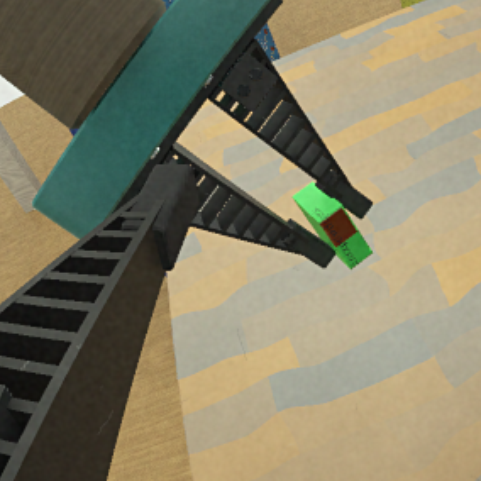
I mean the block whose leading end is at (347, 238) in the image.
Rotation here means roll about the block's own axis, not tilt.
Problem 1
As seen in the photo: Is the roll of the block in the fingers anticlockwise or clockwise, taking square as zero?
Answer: clockwise

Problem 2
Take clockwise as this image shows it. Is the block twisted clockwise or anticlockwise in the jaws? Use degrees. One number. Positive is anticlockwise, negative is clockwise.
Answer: -19

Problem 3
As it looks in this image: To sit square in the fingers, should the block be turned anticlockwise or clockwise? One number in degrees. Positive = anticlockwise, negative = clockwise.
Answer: 19
